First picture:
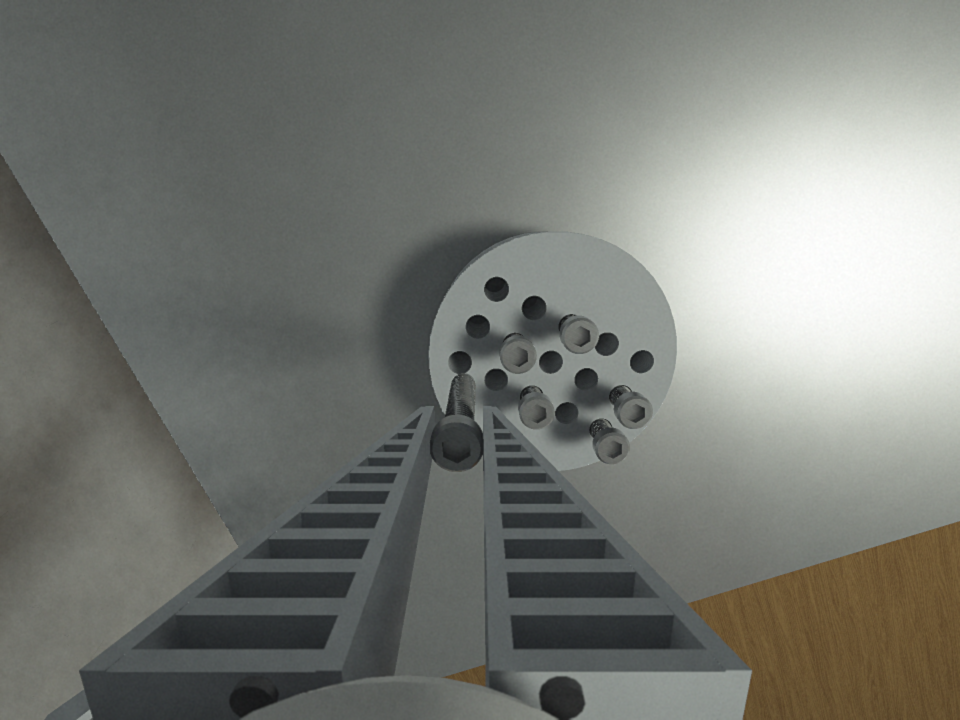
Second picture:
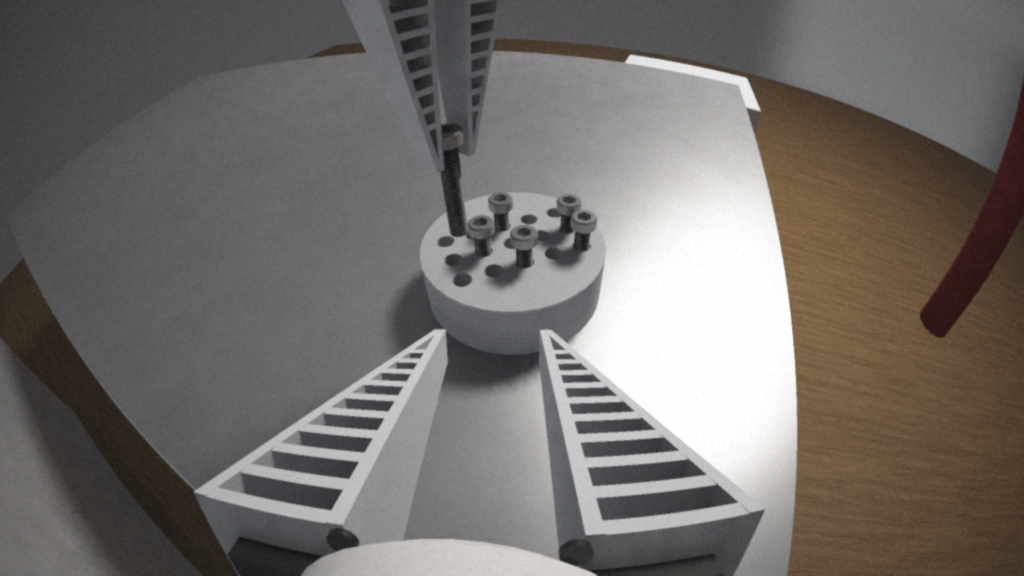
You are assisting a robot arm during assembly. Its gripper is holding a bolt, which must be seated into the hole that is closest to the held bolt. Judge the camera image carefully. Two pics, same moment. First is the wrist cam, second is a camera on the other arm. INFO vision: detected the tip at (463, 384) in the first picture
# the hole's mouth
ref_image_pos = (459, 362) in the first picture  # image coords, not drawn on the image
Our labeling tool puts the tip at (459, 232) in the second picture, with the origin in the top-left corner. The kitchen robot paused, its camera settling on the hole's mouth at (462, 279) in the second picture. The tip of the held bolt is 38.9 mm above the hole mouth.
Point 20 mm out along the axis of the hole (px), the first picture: (458, 373)
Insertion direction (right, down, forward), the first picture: [0.00, -0.26, 0.96]
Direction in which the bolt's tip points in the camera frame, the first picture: [0.00, -0.26, 0.96]
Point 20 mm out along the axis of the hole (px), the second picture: (458, 257)
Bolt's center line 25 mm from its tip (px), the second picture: (454, 198)
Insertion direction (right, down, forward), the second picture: [0.04, 0.71, 0.71]
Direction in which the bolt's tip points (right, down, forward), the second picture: [0.04, 0.71, 0.71]
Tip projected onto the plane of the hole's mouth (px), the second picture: (465, 277)
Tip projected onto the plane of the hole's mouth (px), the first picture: (465, 362)
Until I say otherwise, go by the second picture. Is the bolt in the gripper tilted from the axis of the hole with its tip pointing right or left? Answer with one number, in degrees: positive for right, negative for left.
0
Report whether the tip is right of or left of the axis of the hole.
Right
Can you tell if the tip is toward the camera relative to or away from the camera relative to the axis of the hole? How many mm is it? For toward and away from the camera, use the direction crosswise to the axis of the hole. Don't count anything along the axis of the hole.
Away, 2.0 mm
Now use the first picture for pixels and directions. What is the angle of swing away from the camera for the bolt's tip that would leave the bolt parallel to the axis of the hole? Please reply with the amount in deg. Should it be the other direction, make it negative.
0
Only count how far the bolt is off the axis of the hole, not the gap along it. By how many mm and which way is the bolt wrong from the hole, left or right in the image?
3.3 mm right
